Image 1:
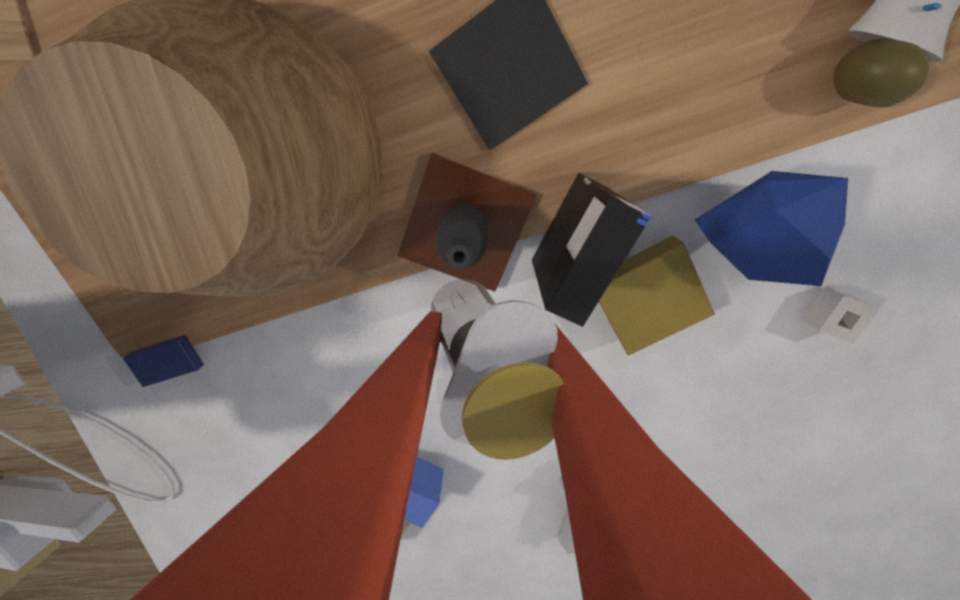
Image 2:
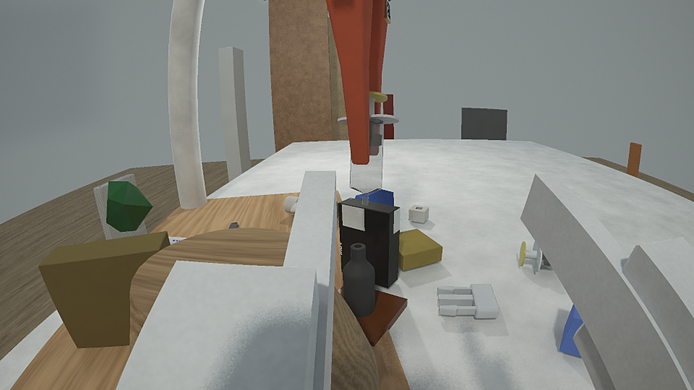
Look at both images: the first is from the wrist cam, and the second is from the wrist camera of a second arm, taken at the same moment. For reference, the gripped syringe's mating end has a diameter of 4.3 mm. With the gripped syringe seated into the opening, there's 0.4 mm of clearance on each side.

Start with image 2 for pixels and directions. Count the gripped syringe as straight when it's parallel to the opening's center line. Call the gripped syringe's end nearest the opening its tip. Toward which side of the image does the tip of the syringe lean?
Left
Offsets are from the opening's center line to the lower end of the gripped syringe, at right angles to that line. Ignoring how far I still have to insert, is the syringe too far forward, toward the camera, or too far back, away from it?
It's too far forward.
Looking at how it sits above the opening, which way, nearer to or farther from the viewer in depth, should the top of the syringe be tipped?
Toward the viewer
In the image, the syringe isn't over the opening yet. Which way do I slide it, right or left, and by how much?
Left, 5 mm
